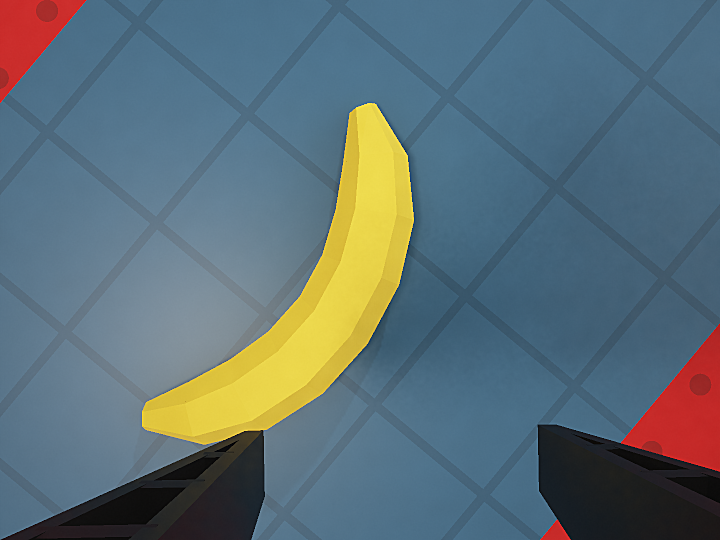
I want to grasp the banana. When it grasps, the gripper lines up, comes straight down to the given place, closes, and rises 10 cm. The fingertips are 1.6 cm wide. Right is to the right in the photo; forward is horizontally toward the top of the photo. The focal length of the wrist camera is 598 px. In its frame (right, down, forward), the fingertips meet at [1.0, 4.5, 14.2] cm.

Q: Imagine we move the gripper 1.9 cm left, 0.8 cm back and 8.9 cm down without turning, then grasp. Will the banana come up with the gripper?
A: No

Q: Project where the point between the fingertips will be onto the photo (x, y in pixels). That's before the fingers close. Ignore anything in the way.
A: [334, 407]
